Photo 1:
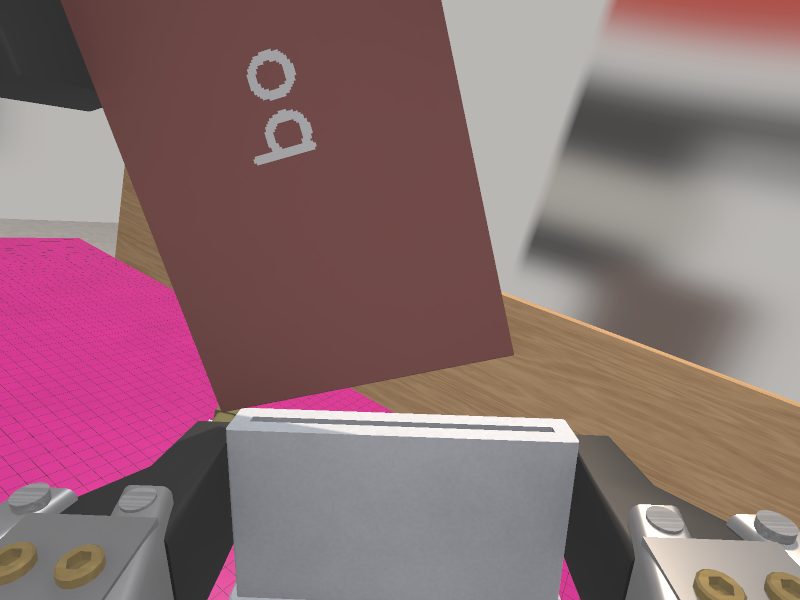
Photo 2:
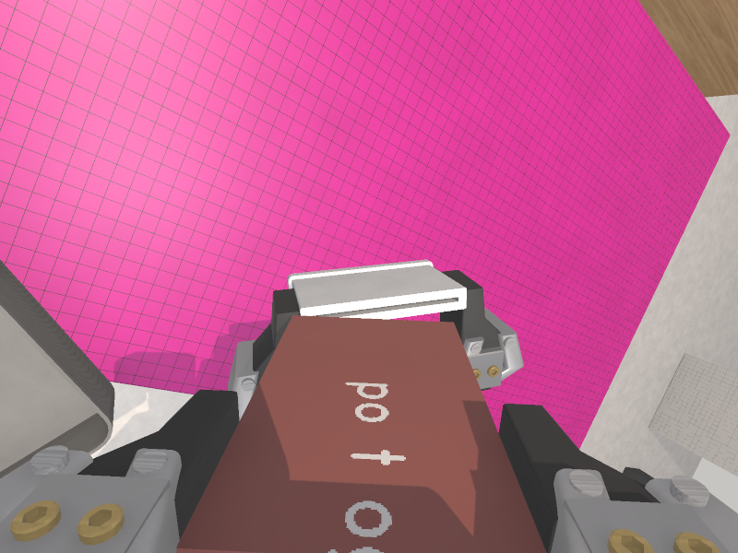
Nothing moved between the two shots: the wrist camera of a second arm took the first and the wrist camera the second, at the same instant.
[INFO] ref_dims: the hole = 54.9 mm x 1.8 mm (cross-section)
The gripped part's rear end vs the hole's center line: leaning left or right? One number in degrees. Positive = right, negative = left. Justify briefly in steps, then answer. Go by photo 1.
Tip at (361, 384)
50 mm back along its center line: (271, 88)
If it were straight, that would be at (364, 78)
The difference has a component of 91.9 px left
At about 6.67 px/mm, that's 91.9 / 6.67 = 13.8 mm
Its rear end leans asin(13.8 / 50) = 16° that way, so its tip points right
So: -16
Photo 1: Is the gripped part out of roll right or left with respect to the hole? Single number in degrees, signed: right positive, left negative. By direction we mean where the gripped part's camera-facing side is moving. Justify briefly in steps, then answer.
Across its tip, its midline runs from (229, 410) to (505, 356)
Matched to the hole, that would run from (225, 415) to (503, 352)
So it's rolled about 4° left
So: -4
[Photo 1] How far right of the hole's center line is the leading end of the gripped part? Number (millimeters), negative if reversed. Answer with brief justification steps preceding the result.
Tip at (361, 384), hole at (402, 424)
Gap along the axis ≈ 7.6 mm
Pushed straight in, it lands at (360, 423)
Its miss has a component of 41.2 px left
Scale that way ≈ 5.52 px/mm
Offset = 41.2 / 5.52 = 7.5 mm
So: -7.5
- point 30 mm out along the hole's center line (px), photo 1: (407, 260)
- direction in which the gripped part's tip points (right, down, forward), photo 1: [0.25, 0.94, 0.25]
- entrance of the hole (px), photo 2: (387, 308)
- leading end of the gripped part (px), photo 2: (373, 319)
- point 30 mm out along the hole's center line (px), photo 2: (417, 343)
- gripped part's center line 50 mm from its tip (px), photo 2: (369, 409)
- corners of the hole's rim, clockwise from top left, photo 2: (312, 315), (457, 297), (457, 301), (312, 320)
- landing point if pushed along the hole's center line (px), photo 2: (367, 311)
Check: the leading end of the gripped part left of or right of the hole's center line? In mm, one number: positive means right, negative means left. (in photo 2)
-7.4
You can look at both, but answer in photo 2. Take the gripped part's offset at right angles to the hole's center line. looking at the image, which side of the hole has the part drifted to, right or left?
left
